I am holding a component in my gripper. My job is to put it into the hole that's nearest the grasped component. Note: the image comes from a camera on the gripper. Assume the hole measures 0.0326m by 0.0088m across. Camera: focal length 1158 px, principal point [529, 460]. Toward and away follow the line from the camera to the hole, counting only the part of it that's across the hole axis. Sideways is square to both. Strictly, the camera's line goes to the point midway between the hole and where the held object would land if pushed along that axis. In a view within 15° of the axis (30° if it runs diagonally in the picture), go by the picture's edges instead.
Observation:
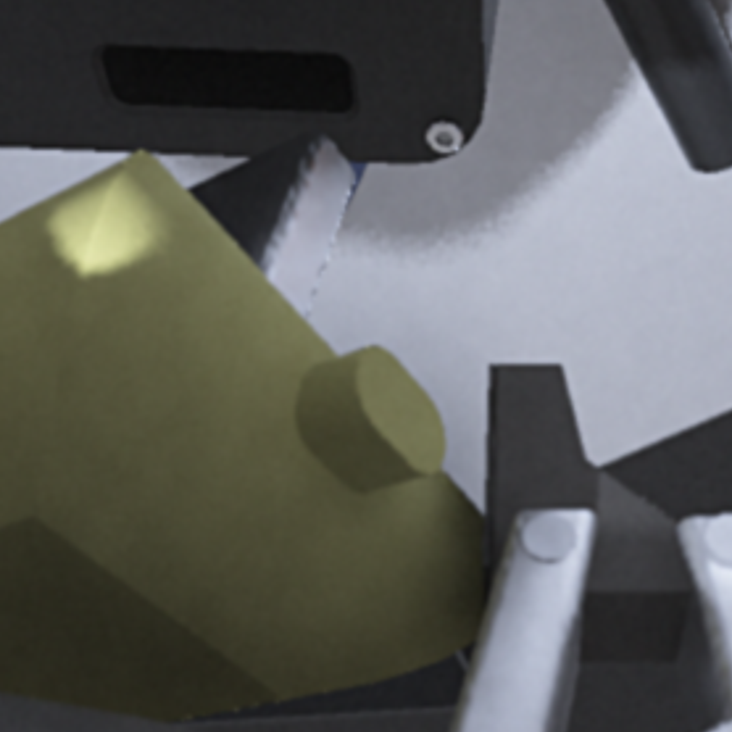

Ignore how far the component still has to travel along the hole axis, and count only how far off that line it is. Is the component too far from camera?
No
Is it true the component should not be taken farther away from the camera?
No
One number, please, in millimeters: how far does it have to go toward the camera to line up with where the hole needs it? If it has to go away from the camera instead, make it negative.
-3.2 mm
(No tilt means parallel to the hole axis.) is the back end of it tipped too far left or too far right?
left
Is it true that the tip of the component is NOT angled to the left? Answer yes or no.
yes
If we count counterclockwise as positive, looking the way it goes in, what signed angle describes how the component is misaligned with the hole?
30.4°
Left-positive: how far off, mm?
-5.8 mm
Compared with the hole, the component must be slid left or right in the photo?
Left
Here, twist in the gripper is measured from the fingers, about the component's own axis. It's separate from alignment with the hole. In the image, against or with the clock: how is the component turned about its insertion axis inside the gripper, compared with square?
against the clock
